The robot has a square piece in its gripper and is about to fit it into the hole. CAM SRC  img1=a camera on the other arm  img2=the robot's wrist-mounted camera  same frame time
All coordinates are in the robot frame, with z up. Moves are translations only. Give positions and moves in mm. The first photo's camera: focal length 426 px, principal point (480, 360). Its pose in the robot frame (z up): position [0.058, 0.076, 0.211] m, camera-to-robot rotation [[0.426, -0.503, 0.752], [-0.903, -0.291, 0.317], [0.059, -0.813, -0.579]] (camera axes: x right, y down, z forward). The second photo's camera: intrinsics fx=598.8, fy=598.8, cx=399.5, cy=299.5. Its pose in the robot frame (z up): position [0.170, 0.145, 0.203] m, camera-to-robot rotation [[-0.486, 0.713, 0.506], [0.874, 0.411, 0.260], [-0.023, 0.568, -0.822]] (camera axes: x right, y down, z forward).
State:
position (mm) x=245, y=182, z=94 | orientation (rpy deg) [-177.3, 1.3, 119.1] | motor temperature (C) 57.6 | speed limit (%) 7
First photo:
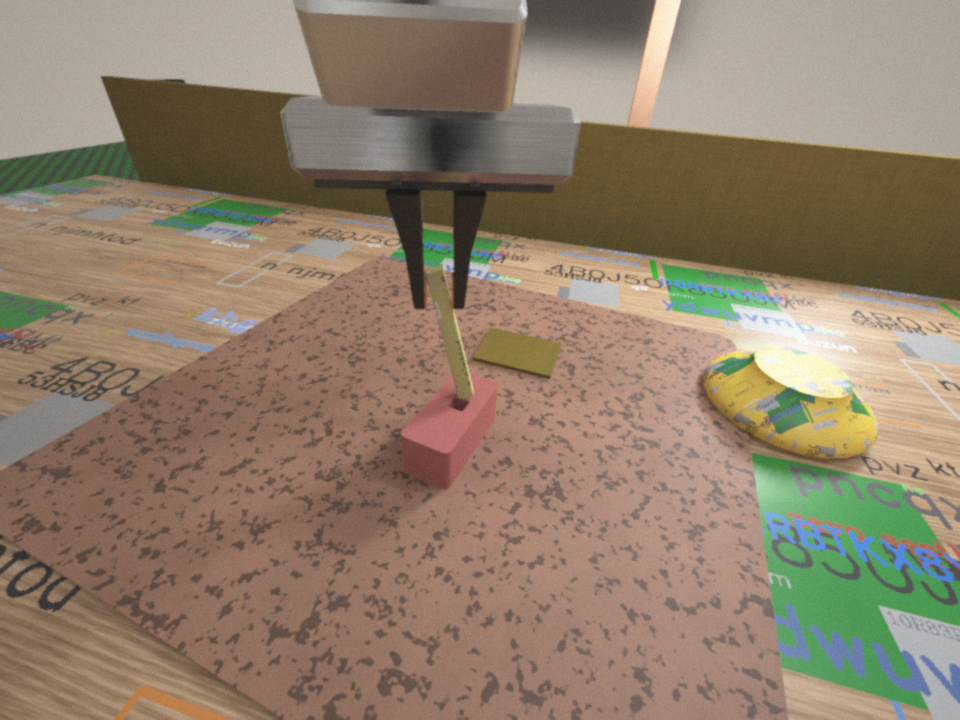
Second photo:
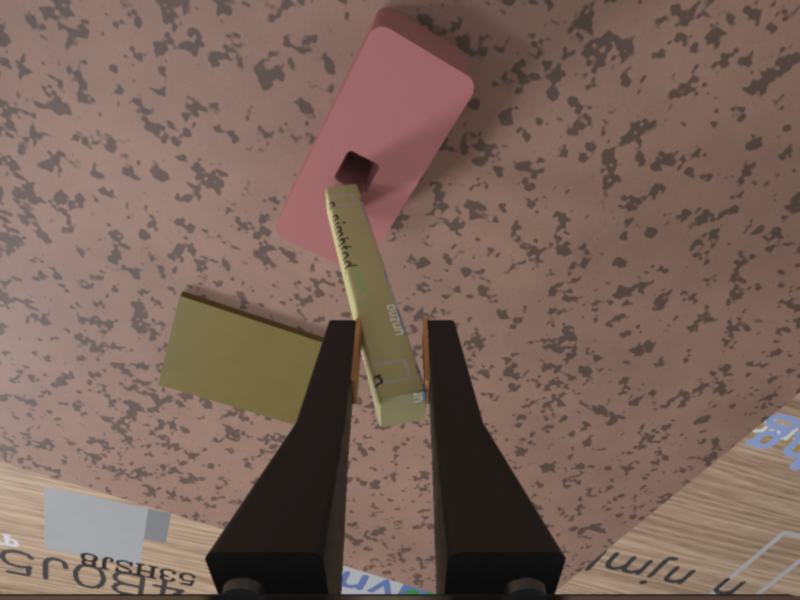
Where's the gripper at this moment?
x=245, y=182, z=94
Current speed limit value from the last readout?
7%
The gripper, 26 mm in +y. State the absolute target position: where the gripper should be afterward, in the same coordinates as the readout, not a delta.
x=245, y=208, z=94
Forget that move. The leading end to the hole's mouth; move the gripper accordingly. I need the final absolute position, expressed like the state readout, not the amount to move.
x=236, y=182, z=92
